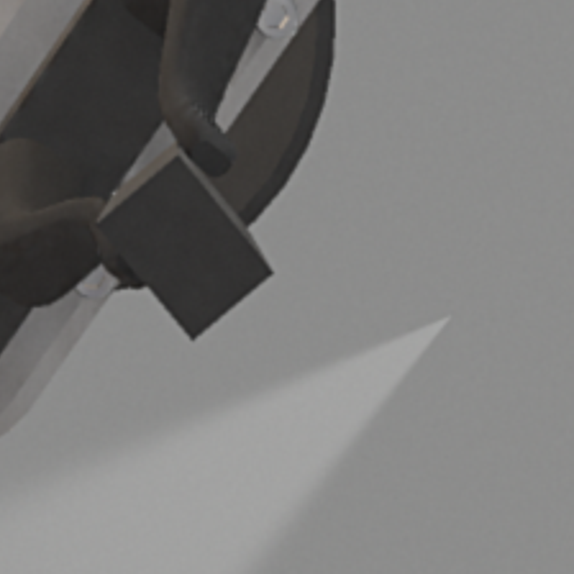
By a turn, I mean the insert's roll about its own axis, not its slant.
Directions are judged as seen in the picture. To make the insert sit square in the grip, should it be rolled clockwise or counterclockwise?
Counterclockwise
